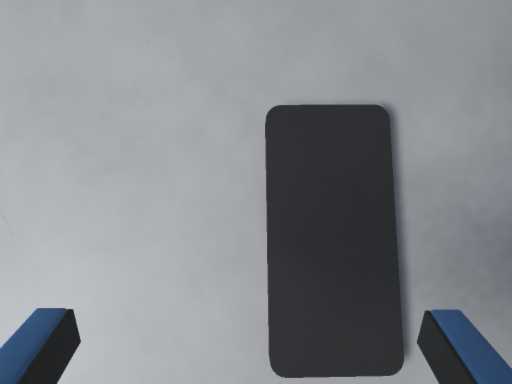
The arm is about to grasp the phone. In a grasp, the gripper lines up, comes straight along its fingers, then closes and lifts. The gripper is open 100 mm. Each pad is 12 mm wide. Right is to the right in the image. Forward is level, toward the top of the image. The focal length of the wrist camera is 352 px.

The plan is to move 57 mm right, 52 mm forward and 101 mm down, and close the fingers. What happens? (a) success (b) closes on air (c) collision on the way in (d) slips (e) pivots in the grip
a

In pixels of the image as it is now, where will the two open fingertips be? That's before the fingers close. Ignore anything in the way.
(262, 189) and (429, 191)

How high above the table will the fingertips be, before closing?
11 mm
